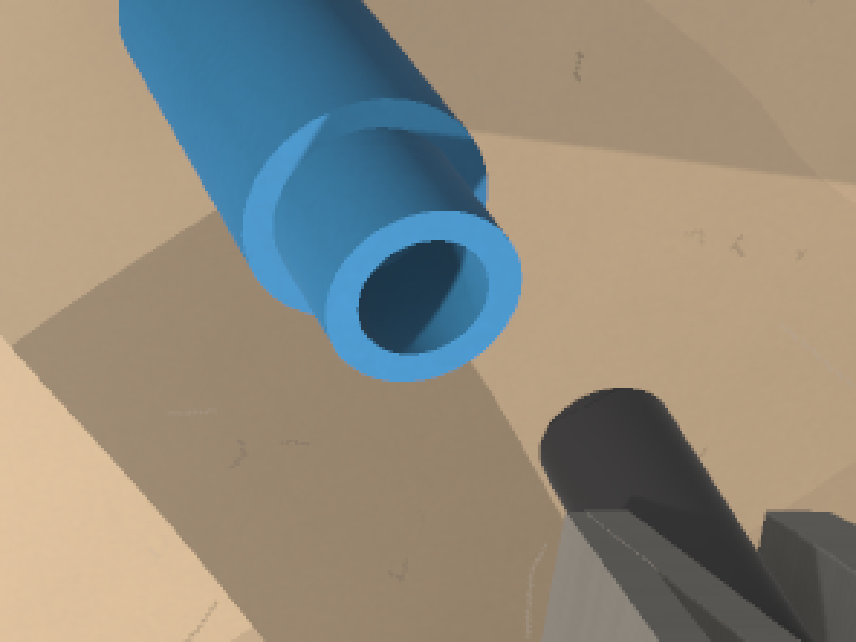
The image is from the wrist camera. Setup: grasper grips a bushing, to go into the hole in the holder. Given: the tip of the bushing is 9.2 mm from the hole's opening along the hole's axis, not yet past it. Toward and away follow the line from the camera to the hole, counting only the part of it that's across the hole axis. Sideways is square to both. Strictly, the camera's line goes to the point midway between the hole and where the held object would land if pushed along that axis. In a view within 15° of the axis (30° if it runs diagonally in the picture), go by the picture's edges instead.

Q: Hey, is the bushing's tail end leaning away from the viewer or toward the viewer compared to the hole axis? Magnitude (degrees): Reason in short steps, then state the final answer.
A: If it were straight, the bushing would be seen about 39° from end-on
It's seen about 41° from end-on
Its tail end leans 41 - 39 = 2° away from the viewer, so its leading end points toward the viewer
Answer: Away, 2°
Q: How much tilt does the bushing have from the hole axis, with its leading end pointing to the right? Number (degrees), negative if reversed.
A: 4
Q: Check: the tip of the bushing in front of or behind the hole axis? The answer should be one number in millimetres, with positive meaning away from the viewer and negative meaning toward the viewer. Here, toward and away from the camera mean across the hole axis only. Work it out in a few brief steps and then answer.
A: Leading end at [605, 440], hole at [422, 298]
Gap along the axis ≈ 9.2 mm
Pushed straight in, it lands at [550, 365]
Its miss has a component of 124.9 px away from the viewer
Scale that way ≈ 13.06 px/mm
Offset = 124.9 / 13.06 = 9.6 mm
Answer: 9.6
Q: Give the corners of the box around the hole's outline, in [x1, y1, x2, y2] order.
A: [357, 240, 488, 354]
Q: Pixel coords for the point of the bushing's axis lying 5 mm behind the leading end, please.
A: [633, 489]
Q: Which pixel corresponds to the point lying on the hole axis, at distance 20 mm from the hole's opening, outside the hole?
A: [537, 467]
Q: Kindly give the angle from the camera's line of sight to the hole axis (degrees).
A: 34°
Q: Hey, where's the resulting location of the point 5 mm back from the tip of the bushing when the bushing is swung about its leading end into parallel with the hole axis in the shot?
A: [637, 484]
